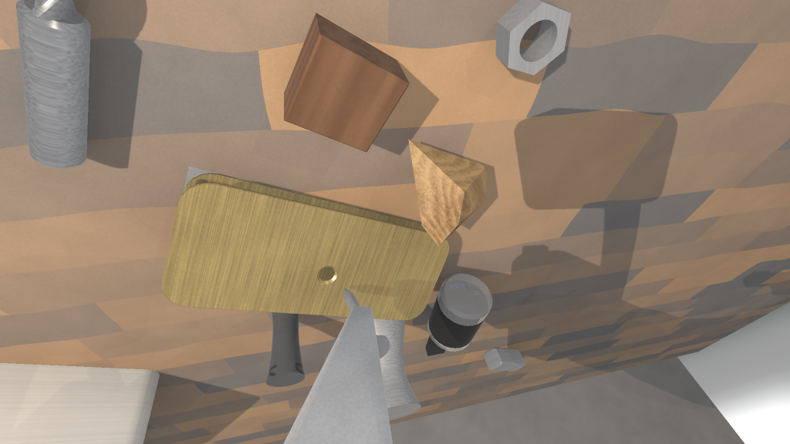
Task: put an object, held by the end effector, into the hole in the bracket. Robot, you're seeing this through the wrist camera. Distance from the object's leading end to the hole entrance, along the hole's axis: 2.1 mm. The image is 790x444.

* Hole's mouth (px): (327, 274)
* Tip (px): (344, 288)
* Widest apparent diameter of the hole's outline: 16 px
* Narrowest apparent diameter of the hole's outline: 13 px
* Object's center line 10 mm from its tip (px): (351, 301)
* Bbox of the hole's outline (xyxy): [319, 267, 335, 282]
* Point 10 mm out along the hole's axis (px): (333, 287)
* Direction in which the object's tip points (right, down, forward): [-0.41, -0.36, 0.84]
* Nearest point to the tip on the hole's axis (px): (328, 277)
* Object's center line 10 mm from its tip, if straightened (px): (351, 300)
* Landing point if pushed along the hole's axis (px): (343, 285)

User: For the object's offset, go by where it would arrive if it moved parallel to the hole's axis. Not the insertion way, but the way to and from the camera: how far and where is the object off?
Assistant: 9 mm too far from the camera

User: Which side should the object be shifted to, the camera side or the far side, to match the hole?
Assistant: The camera side, 9 mm.
